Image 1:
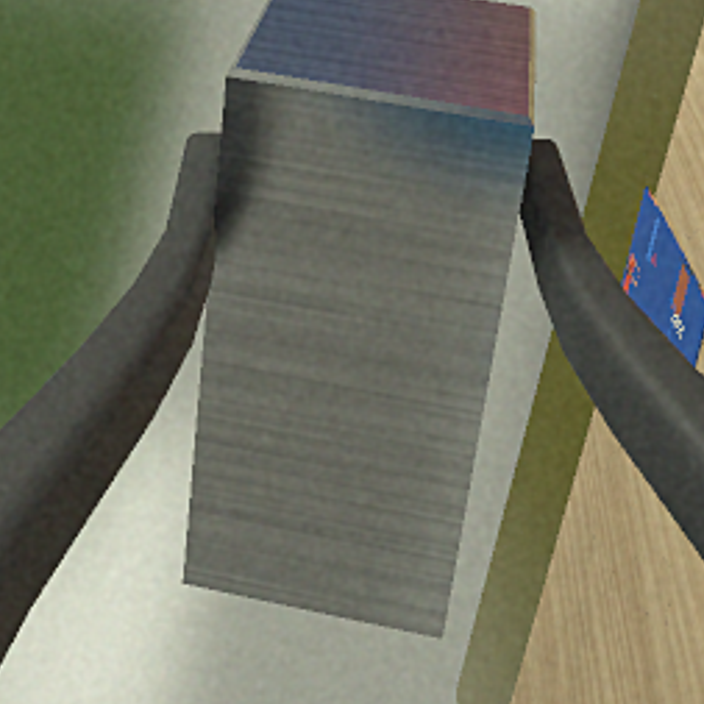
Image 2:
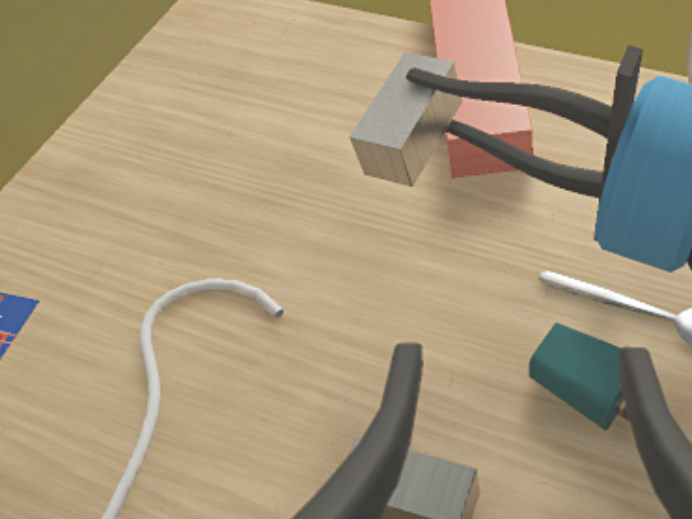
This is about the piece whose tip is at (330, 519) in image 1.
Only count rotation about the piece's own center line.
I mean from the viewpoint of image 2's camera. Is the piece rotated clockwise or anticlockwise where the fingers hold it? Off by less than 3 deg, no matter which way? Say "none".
Anticlockwise
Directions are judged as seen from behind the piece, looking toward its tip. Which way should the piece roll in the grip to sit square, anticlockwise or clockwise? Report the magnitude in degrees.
Anticlockwise, 8 deg
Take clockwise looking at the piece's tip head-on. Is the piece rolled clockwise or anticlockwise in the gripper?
Anticlockwise
